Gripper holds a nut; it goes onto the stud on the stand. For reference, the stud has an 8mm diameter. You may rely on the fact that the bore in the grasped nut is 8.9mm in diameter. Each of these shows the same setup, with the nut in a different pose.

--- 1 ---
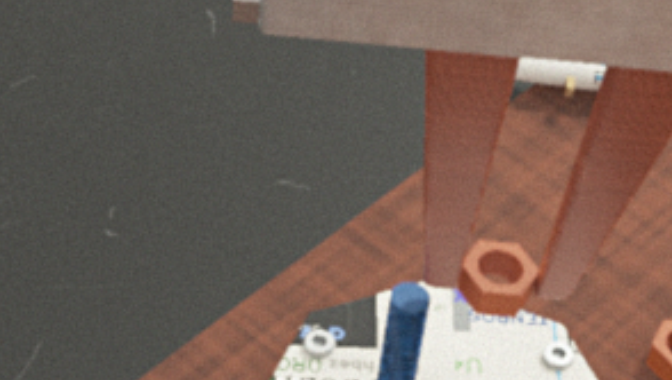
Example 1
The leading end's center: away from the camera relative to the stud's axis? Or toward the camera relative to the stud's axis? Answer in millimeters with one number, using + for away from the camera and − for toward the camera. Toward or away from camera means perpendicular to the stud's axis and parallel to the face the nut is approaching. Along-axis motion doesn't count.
3.6
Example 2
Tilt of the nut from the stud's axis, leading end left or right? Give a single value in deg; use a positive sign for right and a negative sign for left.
-3
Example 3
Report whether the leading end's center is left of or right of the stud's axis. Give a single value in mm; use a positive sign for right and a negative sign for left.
15.1
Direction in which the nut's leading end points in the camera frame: [-0.12, 0.61, 0.78]
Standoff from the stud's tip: 1.9 mm

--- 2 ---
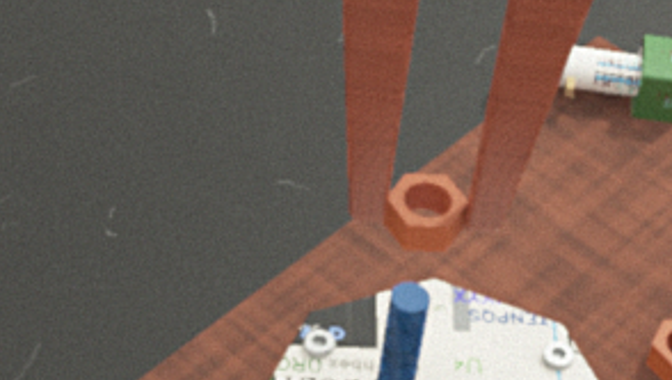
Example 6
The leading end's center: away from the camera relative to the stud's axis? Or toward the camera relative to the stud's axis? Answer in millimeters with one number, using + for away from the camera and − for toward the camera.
0.0
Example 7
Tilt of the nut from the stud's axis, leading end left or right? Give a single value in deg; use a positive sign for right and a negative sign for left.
0
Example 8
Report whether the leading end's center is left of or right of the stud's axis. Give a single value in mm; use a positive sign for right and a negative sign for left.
0.0
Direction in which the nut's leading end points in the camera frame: [-0.07, 0.62, 0.79]
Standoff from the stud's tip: 19.3 mm

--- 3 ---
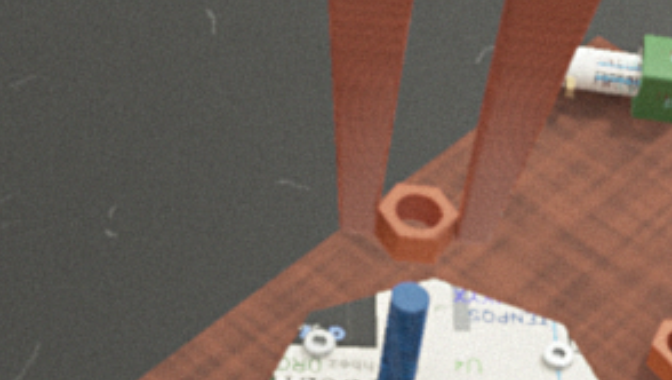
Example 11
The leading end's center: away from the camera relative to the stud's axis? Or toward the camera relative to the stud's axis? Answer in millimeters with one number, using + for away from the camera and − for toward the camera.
0.0
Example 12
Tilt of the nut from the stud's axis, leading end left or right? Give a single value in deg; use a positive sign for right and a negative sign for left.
-3
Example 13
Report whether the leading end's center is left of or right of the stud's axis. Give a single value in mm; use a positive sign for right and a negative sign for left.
-1.6
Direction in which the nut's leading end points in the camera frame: [-0.13, 0.61, 0.78]
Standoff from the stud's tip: 16.0 mm

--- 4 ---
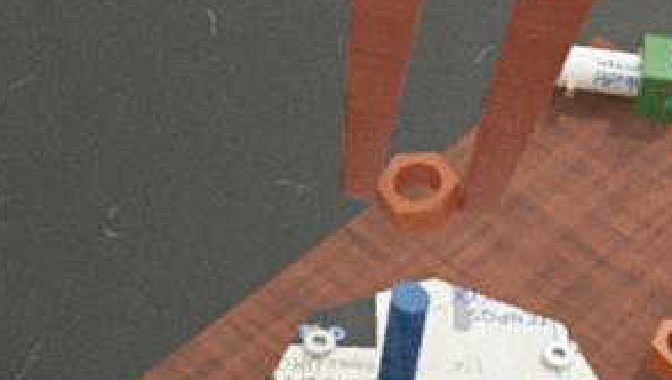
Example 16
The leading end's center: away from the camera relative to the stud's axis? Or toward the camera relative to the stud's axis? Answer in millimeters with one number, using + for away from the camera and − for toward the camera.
0.5
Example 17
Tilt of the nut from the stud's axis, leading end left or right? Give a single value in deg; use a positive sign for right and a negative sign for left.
9
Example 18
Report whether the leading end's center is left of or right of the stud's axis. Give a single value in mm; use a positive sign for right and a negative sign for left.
-1.3
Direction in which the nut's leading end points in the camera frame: [0.10, 0.52, 0.85]
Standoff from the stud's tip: 23.7 mm

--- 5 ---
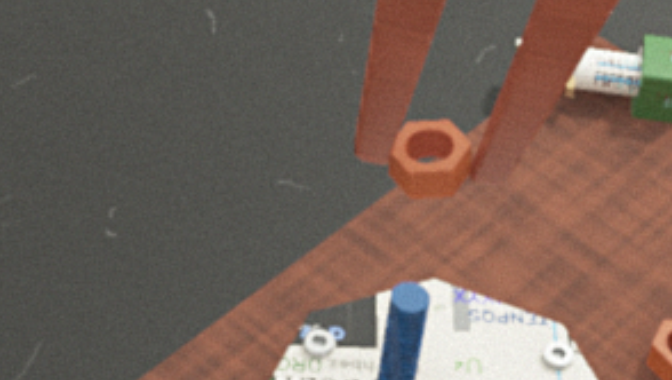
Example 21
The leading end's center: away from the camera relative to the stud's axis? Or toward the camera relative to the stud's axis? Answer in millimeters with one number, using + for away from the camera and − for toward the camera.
4.6
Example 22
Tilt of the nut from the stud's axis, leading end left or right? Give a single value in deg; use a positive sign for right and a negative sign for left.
9
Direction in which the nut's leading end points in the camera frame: [0.08, 0.63, 0.77]
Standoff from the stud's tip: 28.0 mm

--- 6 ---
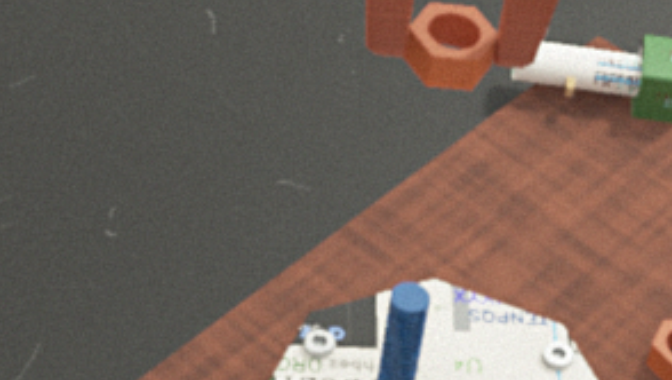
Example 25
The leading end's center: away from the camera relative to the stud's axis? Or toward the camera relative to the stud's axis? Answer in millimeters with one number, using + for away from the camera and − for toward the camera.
-1.8
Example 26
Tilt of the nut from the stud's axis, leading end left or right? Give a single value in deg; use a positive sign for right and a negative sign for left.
-3
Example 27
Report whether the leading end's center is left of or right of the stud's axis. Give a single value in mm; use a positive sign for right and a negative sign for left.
-0.9
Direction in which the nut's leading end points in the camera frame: [-0.12, 0.61, 0.78]
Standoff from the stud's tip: 59.8 mm

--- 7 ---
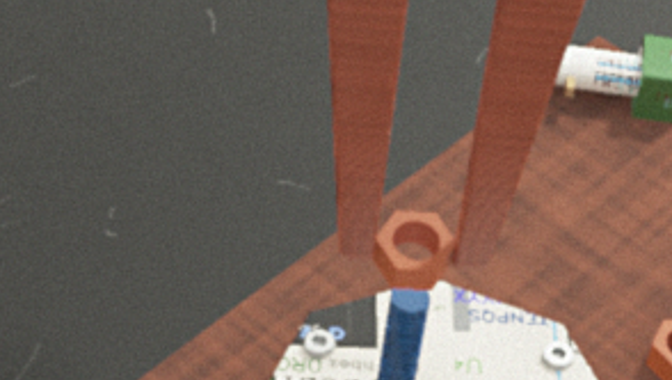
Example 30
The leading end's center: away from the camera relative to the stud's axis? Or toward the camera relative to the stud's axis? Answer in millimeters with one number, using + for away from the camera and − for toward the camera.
-1.3
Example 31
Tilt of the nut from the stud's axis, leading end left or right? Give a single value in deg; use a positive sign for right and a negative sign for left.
-2
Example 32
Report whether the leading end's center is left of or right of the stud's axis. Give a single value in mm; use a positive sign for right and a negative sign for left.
-1.0
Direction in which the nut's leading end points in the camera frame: [-0.09, 0.51, 0.85]
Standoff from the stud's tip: 10.8 mm

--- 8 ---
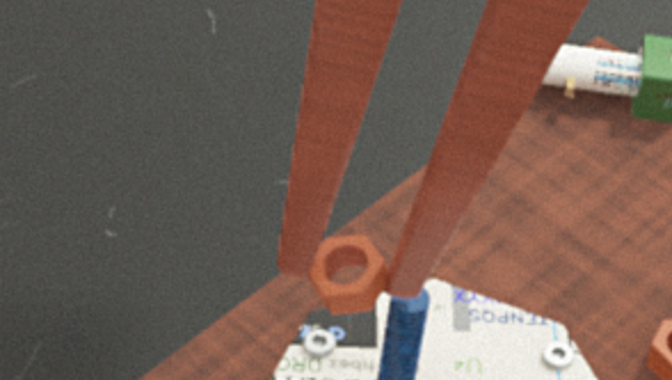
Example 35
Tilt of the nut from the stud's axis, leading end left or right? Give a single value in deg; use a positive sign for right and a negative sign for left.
15
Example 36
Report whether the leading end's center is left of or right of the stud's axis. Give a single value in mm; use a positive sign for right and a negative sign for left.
-11.3
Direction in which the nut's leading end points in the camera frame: [0.20, 0.49, 0.85]
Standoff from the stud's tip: 2.1 mm
